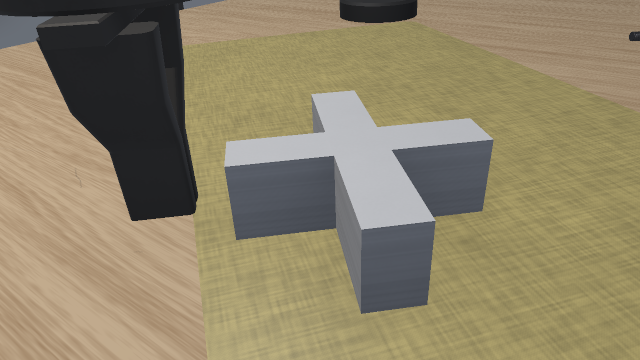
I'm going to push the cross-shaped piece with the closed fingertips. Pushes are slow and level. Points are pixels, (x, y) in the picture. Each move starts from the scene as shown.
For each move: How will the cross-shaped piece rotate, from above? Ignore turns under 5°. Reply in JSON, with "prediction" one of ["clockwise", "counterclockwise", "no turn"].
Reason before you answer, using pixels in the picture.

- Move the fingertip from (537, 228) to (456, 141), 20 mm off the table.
Center of mass: (356, 177)
Looking along the push, its line passes 47 mm right of the center of mass.
Pushing on the right turns it counterclockwise.
Answer: {"prediction": "counterclockwise"}

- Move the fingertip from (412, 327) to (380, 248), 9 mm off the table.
Center of mass: (356, 177)
The line of the push goes through the center of mass.
That leaves almost no lever to turn it.
Answer: {"prediction": "no turn"}

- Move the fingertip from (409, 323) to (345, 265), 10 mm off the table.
Center of mass: (356, 177)
Looking along the push, its line passes 31 mm left of the center of mass.
Pushing on the left turns it clockwise.
Answer: {"prediction": "clockwise"}
